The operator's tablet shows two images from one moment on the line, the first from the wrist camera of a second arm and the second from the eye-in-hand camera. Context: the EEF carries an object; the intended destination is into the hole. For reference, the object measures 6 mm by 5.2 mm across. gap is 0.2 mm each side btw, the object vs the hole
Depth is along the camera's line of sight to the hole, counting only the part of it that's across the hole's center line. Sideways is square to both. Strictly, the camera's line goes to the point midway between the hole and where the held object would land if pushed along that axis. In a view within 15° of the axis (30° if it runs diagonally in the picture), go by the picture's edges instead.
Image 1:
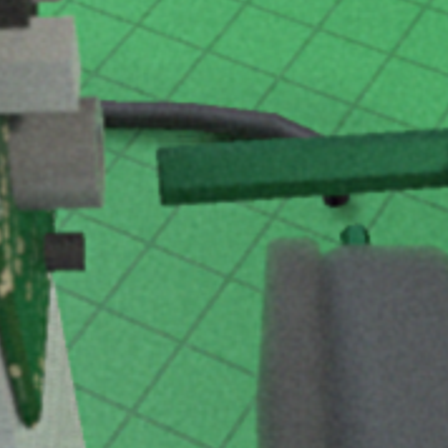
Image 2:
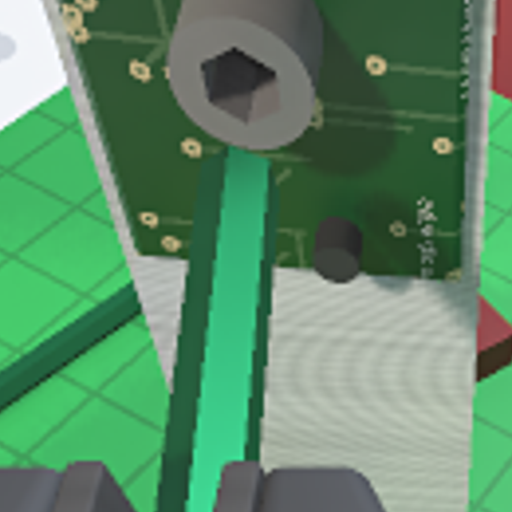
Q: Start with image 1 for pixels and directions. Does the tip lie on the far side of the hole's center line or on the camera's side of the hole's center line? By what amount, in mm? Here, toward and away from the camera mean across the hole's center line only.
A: 2.7 mm to the far side
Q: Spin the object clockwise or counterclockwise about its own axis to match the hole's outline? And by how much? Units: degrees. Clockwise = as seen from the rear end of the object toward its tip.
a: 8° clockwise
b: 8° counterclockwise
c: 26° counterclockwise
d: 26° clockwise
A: a
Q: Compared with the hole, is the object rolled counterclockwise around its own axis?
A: Yes
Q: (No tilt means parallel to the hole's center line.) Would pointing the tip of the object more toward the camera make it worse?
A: Yes
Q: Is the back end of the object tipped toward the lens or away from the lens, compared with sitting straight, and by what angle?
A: Away from the lens, 2°
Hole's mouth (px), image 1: [100, 152]
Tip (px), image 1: [158, 177]
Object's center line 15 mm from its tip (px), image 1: [306, 167]
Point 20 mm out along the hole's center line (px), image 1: [303, 148]
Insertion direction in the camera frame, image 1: [-1.00, 0.02, 0.02]
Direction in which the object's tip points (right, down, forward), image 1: [-1.00, 0.07, -0.01]
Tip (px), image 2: [241, 175]
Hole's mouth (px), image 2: [241, 87]
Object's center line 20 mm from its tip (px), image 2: [221, 371]
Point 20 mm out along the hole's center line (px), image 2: [203, 271]
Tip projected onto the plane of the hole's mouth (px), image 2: [250, 130]
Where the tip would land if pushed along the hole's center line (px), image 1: [103, 178]
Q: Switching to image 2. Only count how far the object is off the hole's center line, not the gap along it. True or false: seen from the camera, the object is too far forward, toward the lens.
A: False
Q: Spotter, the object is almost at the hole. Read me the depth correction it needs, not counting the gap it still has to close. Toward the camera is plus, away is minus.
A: +3.5 mm
